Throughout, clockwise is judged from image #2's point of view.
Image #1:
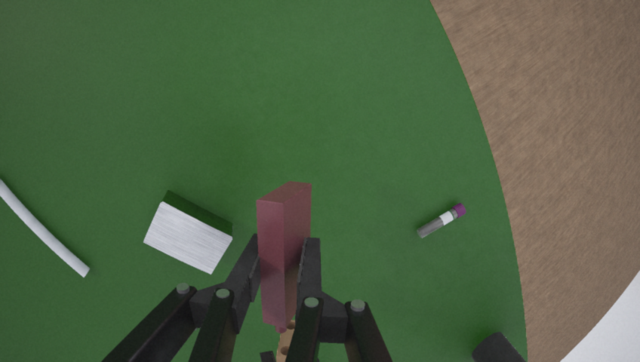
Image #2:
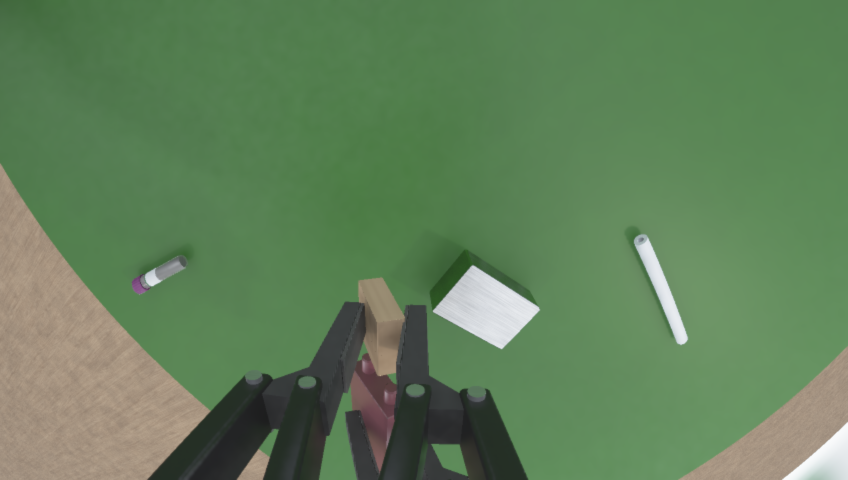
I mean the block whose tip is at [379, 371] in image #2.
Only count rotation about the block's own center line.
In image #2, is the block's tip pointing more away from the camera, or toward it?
toward
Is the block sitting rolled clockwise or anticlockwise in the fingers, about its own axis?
anticlockwise
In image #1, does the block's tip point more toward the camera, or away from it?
away
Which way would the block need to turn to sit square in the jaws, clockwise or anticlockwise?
clockwise
